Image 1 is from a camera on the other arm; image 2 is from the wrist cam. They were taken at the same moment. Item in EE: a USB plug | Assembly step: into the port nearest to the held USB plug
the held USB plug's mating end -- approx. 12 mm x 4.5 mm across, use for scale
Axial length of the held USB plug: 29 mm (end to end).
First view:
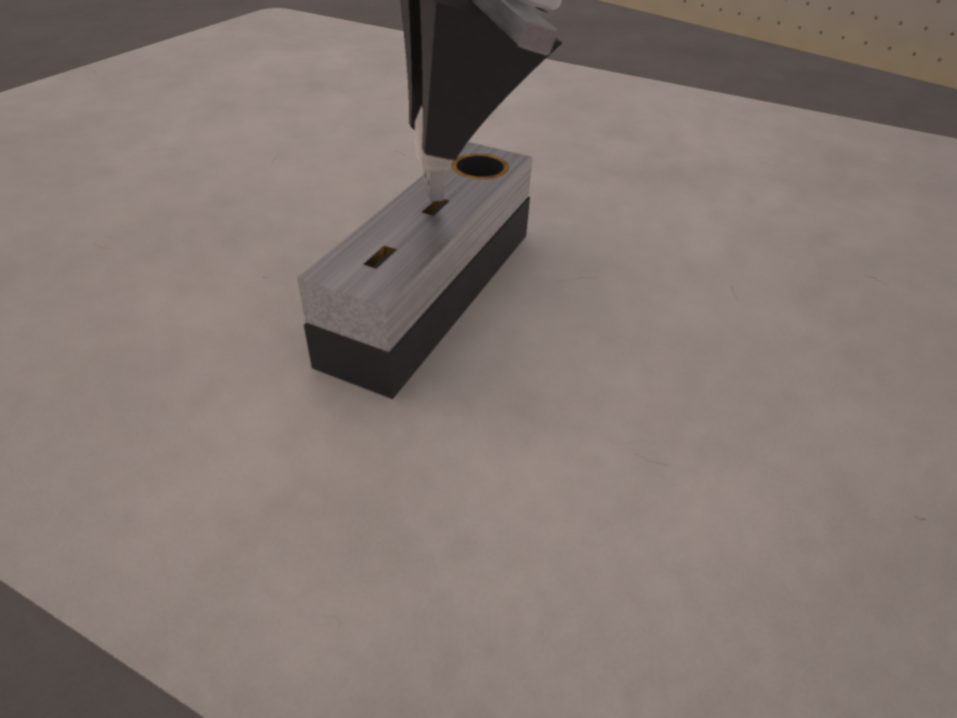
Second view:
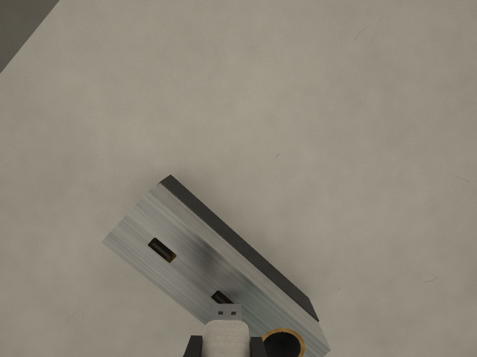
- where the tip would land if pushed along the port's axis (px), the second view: [227, 301]
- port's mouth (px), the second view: [224, 301]
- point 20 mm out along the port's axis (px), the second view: [222, 339]
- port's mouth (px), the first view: [435, 206]
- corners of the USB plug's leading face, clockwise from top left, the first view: [423, 186], [435, 185], [443, 200], [430, 202]

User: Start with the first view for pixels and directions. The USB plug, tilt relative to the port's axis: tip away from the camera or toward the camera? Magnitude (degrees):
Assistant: 0°
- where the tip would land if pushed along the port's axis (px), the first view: [433, 204]
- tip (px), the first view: [433, 193]

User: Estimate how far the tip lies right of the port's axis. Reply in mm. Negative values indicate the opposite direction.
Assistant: -0.8

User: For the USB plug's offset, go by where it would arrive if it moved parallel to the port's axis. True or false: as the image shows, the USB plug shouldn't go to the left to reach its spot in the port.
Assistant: True
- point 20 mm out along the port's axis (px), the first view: [435, 151]

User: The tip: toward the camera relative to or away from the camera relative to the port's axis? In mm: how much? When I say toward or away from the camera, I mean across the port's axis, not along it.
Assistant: away, 1.2 mm

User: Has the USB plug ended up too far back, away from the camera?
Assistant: Yes

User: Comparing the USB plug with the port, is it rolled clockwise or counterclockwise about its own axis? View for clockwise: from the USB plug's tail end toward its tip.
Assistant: counterclockwise
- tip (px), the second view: [227, 307]
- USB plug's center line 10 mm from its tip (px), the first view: [433, 166]
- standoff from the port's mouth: 4.4 mm
